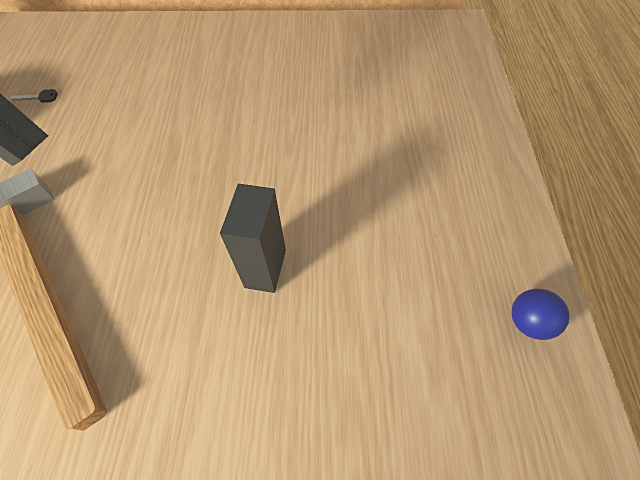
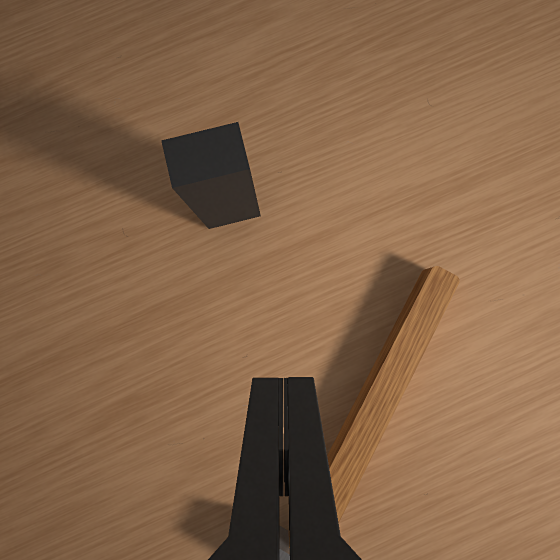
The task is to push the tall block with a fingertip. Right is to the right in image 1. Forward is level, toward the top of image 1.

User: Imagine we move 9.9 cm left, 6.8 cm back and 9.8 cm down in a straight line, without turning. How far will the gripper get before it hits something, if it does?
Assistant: All the way
